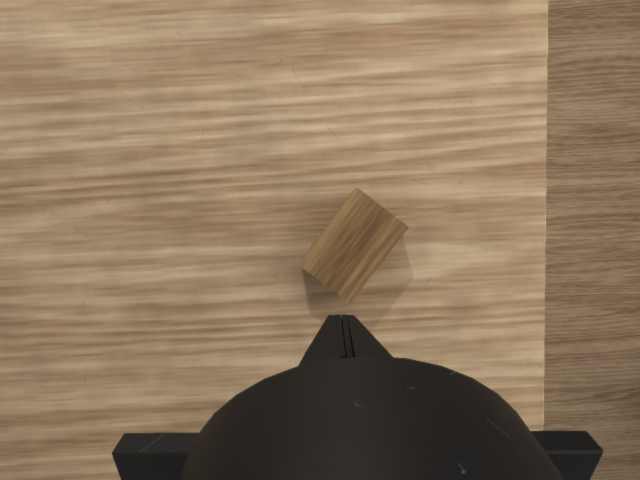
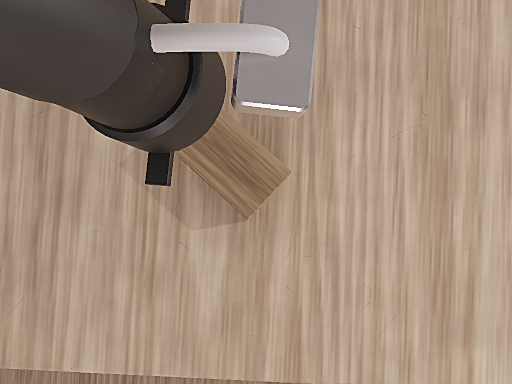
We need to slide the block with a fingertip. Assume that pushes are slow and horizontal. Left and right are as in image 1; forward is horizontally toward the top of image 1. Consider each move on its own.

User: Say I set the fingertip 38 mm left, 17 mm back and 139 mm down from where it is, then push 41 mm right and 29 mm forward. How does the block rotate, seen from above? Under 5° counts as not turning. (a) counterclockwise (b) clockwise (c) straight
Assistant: c

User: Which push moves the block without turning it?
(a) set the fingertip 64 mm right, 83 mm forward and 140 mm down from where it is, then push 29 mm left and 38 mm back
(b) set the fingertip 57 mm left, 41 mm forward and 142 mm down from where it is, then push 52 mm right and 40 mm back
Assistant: (a)

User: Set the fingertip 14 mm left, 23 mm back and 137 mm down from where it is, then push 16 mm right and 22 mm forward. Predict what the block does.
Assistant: It slides along with almost no turn.

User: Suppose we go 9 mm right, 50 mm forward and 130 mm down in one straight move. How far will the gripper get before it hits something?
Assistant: About 129 mm

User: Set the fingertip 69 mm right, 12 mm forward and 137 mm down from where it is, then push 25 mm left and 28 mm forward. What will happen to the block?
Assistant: It slides, and turns counterclockwise by about 30° (seen from above).

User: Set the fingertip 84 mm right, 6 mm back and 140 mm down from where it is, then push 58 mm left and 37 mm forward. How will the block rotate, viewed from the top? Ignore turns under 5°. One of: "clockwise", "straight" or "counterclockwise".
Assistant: counterclockwise

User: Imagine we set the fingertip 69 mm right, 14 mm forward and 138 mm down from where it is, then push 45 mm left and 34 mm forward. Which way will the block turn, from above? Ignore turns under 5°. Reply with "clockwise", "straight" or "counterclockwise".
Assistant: counterclockwise

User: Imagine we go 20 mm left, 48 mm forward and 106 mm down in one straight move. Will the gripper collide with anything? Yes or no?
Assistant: No

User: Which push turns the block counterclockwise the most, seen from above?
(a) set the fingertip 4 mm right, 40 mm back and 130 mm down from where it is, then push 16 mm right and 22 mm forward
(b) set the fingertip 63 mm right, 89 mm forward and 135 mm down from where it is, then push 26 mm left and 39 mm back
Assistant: (a)

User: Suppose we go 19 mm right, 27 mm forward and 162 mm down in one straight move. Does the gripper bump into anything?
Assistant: Yes

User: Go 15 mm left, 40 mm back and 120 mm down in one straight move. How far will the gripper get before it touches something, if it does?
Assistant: All the way
